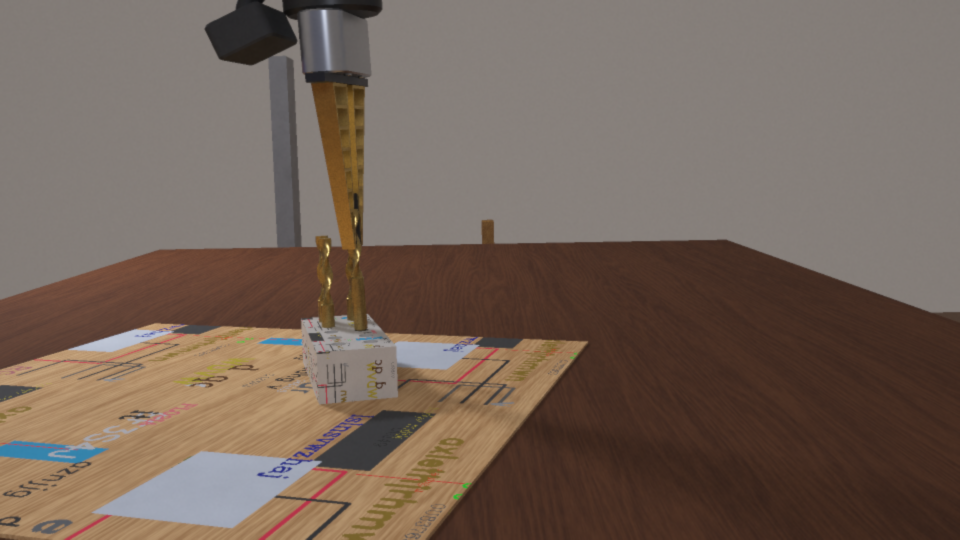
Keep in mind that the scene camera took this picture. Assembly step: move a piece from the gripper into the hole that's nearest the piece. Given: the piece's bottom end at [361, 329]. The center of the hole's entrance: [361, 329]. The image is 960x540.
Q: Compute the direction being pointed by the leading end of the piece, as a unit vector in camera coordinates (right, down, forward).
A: [0.06, 0.98, 0.16]

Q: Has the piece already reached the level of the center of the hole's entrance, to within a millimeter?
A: yes

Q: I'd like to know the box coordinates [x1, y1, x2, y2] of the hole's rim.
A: [354, 328, 368, 331]

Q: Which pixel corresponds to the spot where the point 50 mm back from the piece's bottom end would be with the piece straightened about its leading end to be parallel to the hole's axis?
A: [358, 257]

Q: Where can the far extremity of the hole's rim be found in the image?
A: [361, 328]

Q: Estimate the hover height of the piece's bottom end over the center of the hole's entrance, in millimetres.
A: 0.3 mm

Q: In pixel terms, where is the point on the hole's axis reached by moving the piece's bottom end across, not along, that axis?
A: [361, 329]

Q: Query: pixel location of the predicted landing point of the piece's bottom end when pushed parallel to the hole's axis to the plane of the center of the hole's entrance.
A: [361, 330]

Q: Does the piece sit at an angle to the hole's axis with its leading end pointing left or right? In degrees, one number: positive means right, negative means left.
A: 2

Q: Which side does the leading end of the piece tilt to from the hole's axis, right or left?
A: right

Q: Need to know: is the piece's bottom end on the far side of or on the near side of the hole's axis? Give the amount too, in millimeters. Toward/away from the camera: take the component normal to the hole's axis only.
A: Hard to tell from this view: probably between 13.0 mm to the near side and 2.0 mm to the far side. I'd look again from closer, or from another side.

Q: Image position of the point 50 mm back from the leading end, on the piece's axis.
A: [355, 258]
